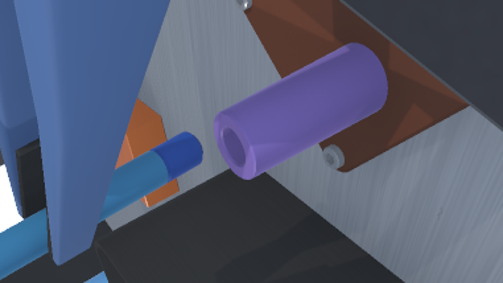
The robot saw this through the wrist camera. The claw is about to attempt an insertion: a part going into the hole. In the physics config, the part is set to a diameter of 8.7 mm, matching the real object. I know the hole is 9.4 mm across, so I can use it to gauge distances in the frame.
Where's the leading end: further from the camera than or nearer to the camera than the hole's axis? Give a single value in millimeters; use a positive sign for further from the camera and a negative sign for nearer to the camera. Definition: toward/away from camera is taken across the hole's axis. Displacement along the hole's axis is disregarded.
6.3
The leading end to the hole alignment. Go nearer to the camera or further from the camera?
Nearer
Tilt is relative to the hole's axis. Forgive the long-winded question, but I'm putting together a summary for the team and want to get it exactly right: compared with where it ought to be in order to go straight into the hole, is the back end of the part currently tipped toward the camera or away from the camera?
Toward
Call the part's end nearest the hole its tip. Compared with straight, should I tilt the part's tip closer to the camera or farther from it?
Closer to the camera.
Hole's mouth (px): (232, 147)
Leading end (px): (193, 146)
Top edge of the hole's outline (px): (224, 128)
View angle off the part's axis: 58°
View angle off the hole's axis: 67°
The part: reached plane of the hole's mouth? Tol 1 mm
No
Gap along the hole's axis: 6.0 mm
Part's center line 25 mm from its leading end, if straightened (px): (101, 195)
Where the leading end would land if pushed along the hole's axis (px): (215, 135)
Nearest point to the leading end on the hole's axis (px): (210, 159)
